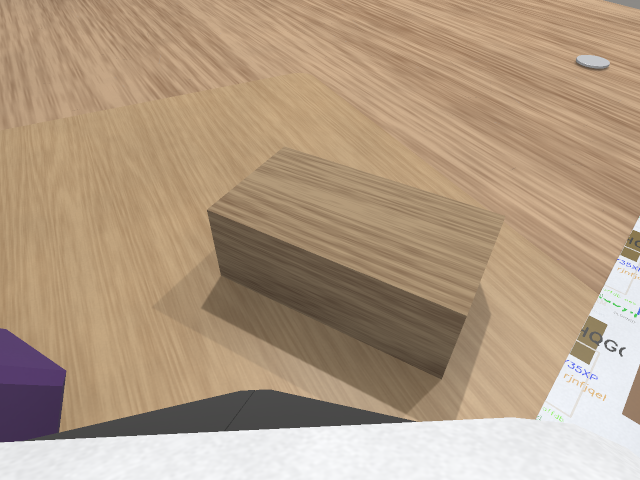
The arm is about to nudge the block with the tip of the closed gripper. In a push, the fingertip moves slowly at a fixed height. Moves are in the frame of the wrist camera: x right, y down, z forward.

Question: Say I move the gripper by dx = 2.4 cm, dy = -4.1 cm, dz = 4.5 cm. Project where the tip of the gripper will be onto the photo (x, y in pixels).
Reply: [345, 237]

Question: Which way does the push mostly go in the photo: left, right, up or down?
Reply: up

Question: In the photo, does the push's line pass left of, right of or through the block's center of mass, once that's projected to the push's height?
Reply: Through it

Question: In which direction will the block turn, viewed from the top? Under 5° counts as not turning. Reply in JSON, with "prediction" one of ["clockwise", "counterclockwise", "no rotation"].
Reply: {"prediction": "no rotation"}
